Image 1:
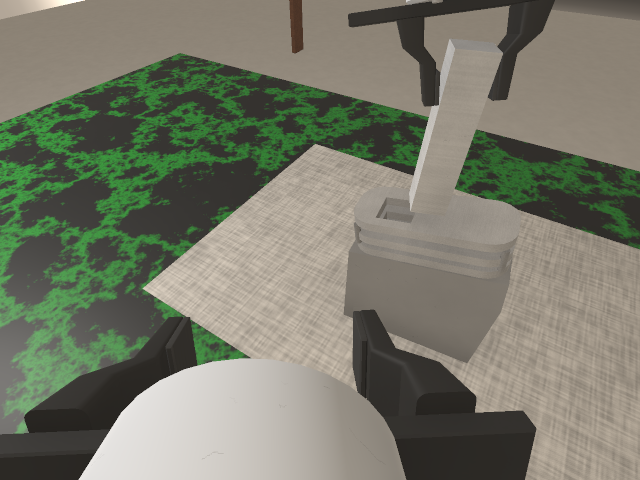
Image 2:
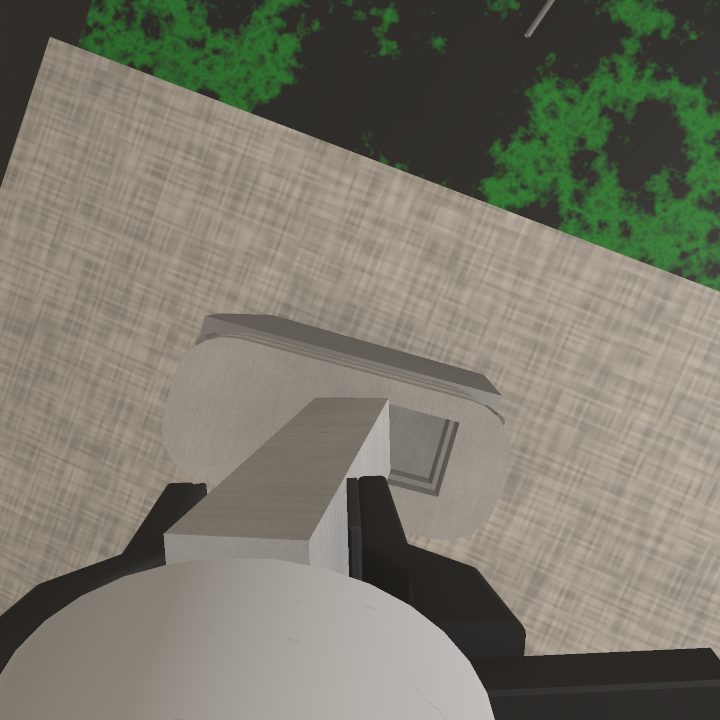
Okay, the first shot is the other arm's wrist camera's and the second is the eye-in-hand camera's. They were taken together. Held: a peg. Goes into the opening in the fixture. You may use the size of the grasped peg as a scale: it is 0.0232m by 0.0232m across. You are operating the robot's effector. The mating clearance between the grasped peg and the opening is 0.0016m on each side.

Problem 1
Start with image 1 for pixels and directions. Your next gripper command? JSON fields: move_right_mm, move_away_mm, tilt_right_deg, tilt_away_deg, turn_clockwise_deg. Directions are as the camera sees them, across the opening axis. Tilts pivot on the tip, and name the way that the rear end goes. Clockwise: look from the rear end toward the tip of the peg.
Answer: {"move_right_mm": -19.8, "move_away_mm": 7.7, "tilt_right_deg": -11, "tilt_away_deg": -3, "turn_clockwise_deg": 17}

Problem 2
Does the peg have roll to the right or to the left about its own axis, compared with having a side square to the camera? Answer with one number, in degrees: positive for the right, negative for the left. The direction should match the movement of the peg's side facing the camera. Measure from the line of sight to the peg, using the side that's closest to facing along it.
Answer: 13.1

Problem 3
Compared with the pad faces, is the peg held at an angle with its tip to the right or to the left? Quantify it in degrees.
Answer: left, 11.6°

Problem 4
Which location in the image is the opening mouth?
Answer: [398, 209]

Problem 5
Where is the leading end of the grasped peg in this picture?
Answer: [426, 204]

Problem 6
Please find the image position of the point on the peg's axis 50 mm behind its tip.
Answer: [446, 137]

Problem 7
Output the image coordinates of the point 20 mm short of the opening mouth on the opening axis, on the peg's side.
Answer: [397, 187]

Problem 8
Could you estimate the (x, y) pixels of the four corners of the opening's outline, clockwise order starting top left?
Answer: [386, 197], [420, 201], [410, 223], [375, 217]

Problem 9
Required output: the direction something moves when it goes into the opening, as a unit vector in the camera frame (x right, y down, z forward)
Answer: [0.15, 0.74, 0.66]

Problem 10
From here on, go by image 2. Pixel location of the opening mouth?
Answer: [410, 450]

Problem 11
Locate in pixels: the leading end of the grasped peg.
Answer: [352, 433]

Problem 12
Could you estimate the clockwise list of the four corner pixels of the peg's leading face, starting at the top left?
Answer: [315, 397], [388, 397], [390, 470], [318, 468]

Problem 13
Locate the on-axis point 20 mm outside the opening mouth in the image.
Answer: [418, 466]

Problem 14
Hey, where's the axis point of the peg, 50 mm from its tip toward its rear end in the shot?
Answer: [315, 491]

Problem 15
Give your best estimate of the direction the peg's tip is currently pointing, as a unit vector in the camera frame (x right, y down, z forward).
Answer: [0.16, -0.15, 0.98]

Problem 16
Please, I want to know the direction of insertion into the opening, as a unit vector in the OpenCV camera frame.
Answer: [-0.04, -0.10, 0.99]

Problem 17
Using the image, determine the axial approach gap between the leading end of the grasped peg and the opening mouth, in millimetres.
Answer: 11 mm

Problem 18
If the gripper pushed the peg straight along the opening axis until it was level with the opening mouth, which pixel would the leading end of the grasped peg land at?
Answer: [352, 426]

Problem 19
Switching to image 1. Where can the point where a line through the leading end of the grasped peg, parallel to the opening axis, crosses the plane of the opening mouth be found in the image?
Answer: [425, 216]
